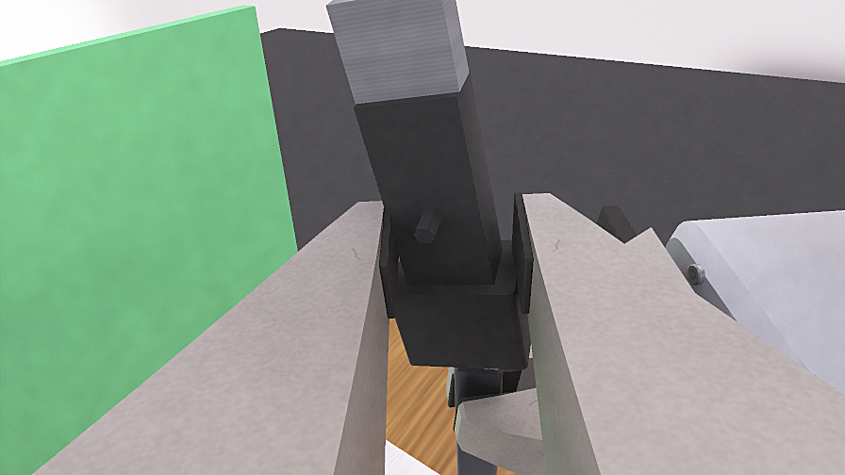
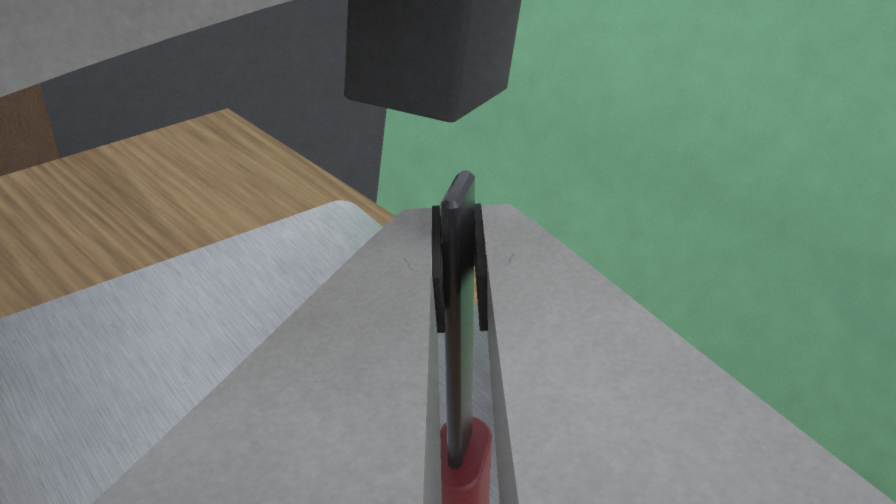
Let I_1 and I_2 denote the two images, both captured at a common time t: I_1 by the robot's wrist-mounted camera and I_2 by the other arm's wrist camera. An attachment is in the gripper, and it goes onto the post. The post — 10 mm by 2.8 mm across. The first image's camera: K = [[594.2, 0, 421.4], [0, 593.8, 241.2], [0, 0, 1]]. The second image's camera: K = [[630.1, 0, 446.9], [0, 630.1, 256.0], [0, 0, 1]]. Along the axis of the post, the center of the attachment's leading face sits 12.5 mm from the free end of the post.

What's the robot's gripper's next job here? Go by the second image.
Swing the attachment's tail end 8° left and 9° towards the camera, pivoting on its leading end. Turn it 5° counterclockwise, as seen from its tail end. Shift the attachment 3.3 mm right and 1.8 mm towards the camera. Then guide it straight on.
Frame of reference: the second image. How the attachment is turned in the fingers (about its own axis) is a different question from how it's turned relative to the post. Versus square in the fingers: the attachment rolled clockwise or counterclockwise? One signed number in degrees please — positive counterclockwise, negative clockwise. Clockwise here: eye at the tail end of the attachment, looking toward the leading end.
-13
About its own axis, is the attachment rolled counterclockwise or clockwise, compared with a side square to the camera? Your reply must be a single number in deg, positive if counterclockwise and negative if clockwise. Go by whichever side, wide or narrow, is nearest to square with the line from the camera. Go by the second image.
-21
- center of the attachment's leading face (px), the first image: (473, 339)
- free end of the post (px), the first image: (478, 365)
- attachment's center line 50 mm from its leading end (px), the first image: (411, 83)
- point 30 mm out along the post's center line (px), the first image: (479, 257)
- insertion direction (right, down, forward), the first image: [0.05, 0.75, 0.66]
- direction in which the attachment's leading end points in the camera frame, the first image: [0.22, 0.80, 0.56]
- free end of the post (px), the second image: (458, 185)
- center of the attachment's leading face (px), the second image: (432, 93)
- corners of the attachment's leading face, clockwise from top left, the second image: (340, 98), (415, 69), (508, 89), (454, 124)
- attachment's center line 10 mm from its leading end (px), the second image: (440, 10)
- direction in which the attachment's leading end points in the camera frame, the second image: [-0.12, 0.87, 0.47]
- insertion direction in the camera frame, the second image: [0.02, 0.80, 0.60]
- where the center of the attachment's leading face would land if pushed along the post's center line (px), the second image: (434, 179)
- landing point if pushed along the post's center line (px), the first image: (473, 379)
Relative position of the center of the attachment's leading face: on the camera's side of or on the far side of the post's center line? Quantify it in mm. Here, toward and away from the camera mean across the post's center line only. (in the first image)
camera's side, 3.6 mm
